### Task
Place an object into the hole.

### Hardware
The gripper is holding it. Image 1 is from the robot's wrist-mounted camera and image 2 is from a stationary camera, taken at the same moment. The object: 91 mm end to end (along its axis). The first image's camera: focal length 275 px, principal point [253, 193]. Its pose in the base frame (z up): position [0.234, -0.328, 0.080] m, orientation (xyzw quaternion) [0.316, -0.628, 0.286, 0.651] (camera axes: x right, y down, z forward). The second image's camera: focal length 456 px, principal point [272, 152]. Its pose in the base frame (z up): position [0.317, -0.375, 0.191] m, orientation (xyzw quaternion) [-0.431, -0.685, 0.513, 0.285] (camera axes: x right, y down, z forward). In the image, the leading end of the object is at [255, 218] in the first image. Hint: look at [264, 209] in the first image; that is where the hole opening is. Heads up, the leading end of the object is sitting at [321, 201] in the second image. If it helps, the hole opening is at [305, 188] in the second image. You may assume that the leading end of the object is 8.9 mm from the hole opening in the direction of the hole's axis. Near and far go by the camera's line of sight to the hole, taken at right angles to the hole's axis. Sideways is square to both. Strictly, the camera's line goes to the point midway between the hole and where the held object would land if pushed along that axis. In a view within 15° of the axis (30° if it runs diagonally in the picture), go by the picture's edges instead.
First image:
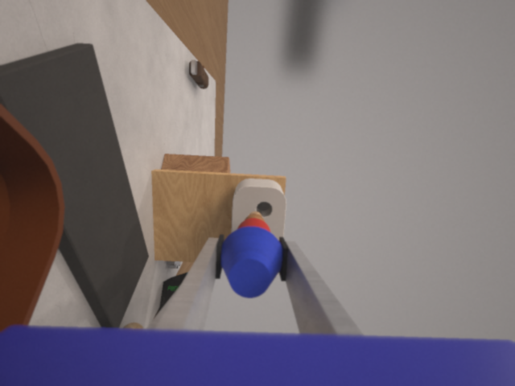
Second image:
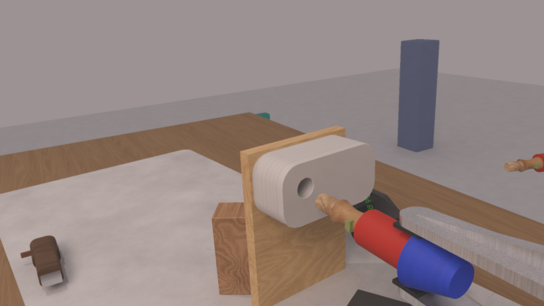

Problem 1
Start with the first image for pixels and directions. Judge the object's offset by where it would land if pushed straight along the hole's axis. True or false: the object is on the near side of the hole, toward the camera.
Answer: False
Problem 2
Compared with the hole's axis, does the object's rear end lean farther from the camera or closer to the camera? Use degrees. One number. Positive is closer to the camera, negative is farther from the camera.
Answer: 5.0
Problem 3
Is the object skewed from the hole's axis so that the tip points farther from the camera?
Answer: Yes
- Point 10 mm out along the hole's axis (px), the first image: [264, 213]
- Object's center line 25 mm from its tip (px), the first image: [254, 228]
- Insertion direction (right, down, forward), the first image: [0.00, -0.24, 0.97]
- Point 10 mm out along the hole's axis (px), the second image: [317, 193]
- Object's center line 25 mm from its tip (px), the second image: [351, 218]
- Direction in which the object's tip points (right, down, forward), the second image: [-0.53, -0.27, 0.81]
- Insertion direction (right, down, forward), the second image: [-0.60, -0.22, 0.77]
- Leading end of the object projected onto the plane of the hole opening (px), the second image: [311, 196]
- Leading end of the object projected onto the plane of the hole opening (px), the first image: [255, 214]
